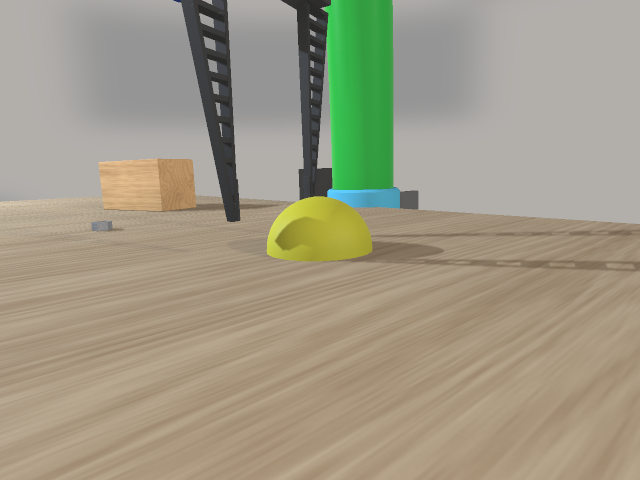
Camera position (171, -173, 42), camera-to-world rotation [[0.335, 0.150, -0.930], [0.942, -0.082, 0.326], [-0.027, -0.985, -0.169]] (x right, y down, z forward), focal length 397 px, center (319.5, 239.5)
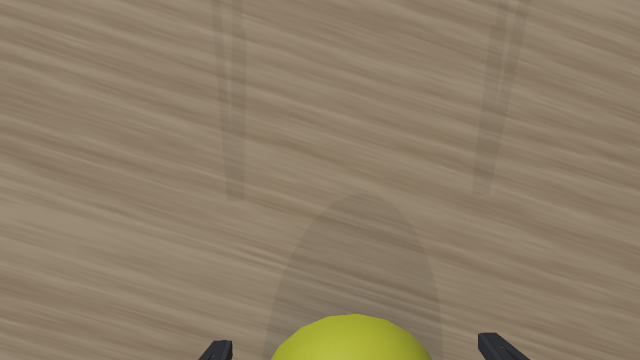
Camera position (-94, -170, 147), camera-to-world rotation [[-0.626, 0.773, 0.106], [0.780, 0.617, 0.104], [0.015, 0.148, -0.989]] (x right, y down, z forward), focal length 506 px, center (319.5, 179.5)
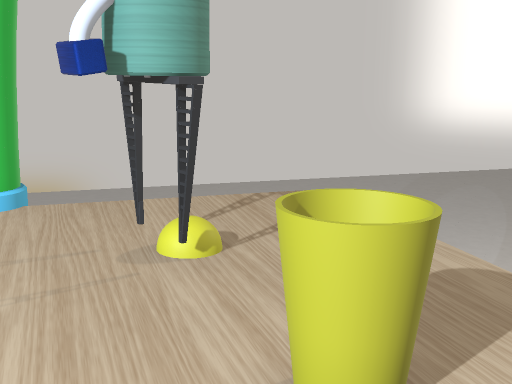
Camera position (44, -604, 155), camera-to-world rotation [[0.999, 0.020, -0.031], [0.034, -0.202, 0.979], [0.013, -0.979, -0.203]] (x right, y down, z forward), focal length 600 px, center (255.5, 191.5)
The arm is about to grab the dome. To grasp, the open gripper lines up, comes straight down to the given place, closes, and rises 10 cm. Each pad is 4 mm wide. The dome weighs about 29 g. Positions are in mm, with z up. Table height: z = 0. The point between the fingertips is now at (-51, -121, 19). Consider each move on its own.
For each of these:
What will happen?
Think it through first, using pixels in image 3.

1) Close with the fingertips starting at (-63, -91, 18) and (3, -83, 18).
Open fingertips: (153, 224) and (228, 223)
Their height above the table: 18 mm
Way in: clear.
The fingers overlap it by 7 mm from their tips.
They meet a corner or a slope.
That's too steep for friction to hold.
Answer: It slips out of the fingers as they lift.

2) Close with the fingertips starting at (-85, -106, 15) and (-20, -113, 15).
Open fingertips: (124, 231) and (199, 235)
Their height above the table: 15 mm
Way in: a finger hits the dome at (200, 222).
Answer: A finger hits the dome on the way in.
